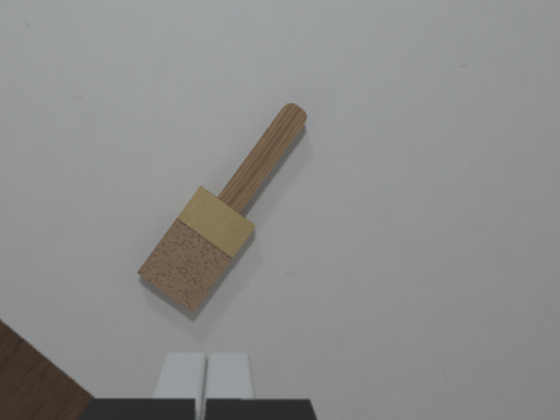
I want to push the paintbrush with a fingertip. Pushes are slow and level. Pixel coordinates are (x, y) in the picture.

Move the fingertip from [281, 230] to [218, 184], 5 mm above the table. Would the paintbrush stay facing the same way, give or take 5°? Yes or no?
No
